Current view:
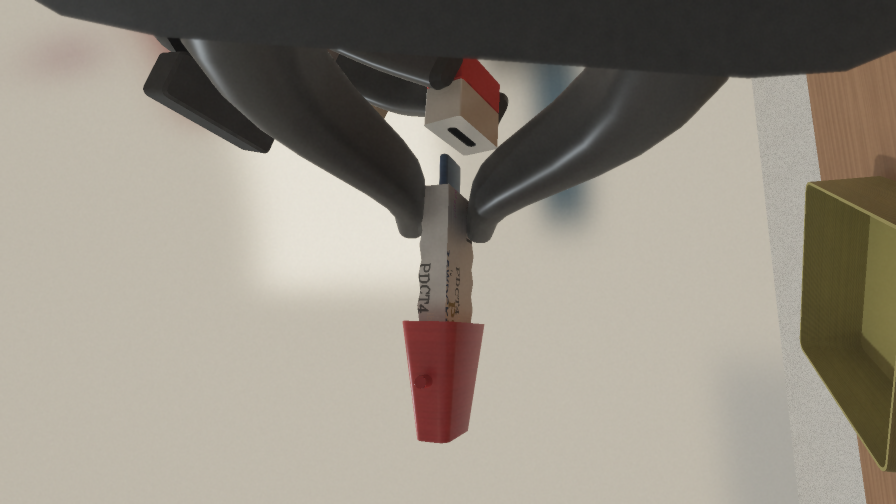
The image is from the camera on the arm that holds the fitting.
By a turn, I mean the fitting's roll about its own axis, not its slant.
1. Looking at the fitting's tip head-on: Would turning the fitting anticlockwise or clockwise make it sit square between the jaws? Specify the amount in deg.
21° anticlockwise
